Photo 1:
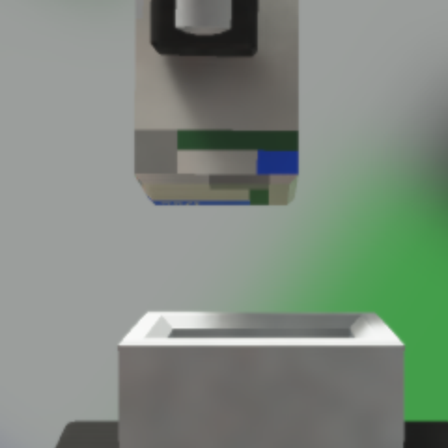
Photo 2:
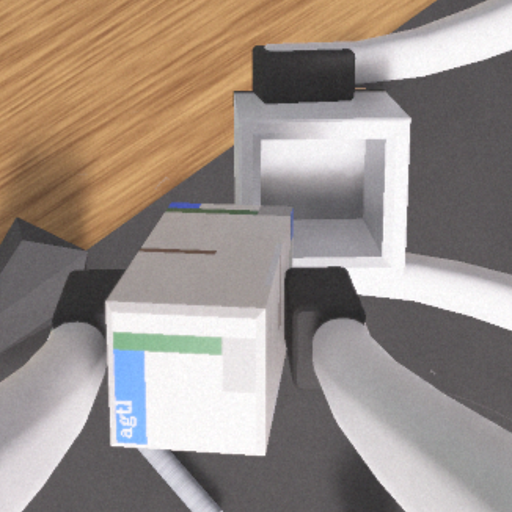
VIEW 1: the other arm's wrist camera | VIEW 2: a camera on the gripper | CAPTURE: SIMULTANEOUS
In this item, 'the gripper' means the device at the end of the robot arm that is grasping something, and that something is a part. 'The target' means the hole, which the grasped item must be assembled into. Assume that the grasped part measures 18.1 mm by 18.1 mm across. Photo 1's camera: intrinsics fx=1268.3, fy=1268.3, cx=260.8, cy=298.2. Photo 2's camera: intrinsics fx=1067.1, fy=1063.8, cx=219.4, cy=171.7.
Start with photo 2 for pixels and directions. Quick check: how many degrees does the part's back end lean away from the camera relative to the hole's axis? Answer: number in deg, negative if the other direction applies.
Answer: -2
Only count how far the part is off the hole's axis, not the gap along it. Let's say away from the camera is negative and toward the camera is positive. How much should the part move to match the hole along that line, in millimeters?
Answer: +1.3 mm
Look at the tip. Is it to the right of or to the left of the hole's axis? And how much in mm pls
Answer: 15.9 mm left
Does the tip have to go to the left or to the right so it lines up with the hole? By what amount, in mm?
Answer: 15.9 mm right
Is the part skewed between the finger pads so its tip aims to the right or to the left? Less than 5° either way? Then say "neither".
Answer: Right
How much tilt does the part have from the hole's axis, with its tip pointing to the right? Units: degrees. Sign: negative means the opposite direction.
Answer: 9
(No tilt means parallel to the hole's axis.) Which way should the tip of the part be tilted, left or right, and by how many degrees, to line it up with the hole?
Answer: Left, 9 degrees
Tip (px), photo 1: (219, 195)
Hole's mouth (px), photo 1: (261, 325)
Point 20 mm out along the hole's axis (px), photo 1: (261, 135)
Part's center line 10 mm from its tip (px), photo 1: (219, 110)
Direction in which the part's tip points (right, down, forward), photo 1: [0.00, 1.00, -0.07]
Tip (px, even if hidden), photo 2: (232, 260)
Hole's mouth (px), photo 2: (323, 201)
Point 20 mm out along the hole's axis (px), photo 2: (339, 240)
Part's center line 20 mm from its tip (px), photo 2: (213, 309)
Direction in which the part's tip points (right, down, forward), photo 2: [0.14, -0.25, 0.96]
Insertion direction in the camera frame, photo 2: [-0.02, -0.25, 0.97]
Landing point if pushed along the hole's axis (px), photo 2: (230, 232)
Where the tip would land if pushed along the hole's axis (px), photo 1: (219, 311)
